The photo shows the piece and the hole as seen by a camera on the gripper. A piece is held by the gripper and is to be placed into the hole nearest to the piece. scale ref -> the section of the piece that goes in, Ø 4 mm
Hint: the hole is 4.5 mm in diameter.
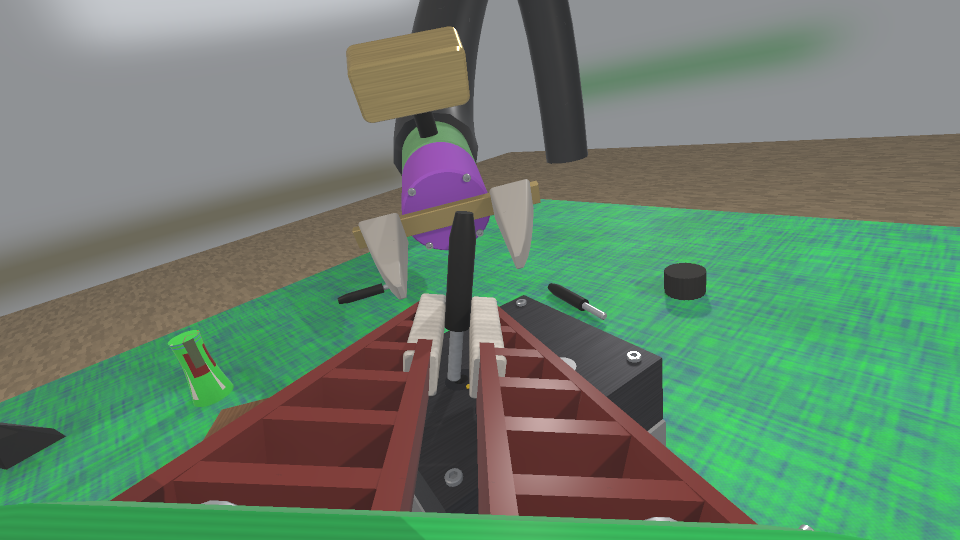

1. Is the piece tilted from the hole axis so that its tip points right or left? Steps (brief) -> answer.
Tip at (453, 379)
50 mm back along its center line: (463, 220)
If it were straight, that would be at (415, 226)
The difference has a component of 48.8 px right
At about 3.71 px/mm, that's 48.8 / 3.71 = 13.2 mm
Its top leans asin(13.2 / 50) = 15° that way, so its tip points left
=> Left

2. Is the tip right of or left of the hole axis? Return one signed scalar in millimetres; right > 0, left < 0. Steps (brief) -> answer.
Tip at (453, 379), hole at (461, 379)
Gap along the axis ≈ 0.5 mm
Pushed straight in, it lands at (454, 380)
Its miss has a component of 7.1 px left
Scale that way ≈ 3.24 px/mm
Offset = 7.1 / 3.24 = 2.2 mm
=> -2.2

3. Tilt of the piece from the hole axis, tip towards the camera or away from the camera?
Towards

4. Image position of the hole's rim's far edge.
(460, 375)

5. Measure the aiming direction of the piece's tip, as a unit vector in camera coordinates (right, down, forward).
[-0.07, 0.95, 0.30]
